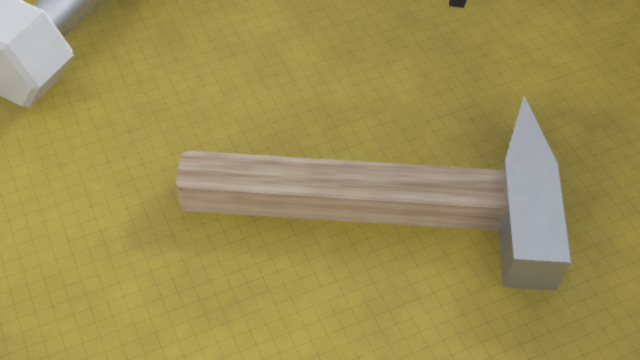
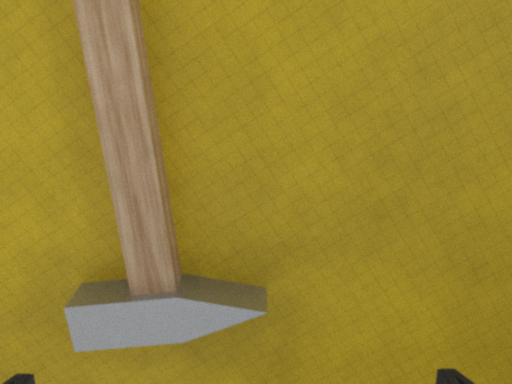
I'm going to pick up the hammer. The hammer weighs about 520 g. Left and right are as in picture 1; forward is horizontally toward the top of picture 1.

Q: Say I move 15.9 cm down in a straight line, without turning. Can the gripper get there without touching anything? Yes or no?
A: No
